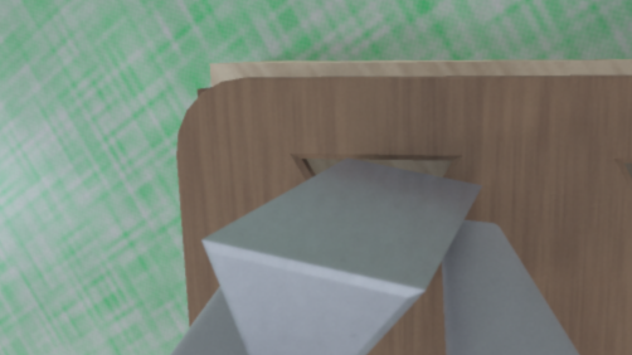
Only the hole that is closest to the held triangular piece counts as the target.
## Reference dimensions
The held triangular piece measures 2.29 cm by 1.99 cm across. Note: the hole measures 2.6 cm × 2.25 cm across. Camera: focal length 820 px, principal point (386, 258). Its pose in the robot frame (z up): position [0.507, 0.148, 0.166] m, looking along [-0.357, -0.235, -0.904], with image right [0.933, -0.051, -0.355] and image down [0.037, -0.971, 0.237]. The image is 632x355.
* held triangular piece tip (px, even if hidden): (407, 209)
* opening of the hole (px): (375, 204)
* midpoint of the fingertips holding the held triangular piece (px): (381, 236)
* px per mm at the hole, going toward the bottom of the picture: 5.8
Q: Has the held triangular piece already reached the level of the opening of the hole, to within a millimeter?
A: yes
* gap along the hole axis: 1 mm
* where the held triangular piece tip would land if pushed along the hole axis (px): (408, 208)
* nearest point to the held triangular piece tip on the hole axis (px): (374, 205)
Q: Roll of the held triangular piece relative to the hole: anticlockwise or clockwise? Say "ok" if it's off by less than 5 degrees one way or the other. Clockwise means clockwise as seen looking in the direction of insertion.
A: clockwise
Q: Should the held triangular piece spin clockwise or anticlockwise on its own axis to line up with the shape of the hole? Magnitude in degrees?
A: 10 degrees anticlockwise
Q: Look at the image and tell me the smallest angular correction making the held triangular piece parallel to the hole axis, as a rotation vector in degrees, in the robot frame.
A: [-1, 1, 0]
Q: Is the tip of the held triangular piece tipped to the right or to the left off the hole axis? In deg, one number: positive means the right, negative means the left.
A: 1
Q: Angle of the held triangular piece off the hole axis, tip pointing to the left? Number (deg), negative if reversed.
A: -1
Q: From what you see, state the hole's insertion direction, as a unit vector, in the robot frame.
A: [-0.17, 0.01, -0.99]
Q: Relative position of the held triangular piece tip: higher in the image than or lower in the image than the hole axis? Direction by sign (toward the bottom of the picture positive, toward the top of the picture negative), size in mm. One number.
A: 0
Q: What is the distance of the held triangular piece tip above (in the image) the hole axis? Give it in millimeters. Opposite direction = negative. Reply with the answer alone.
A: 0
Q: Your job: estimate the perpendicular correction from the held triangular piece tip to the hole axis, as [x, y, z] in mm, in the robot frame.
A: [-5.7, 0.8, 1.0]
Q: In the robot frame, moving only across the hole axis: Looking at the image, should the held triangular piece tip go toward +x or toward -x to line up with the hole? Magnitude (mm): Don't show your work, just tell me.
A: 6 mm -x
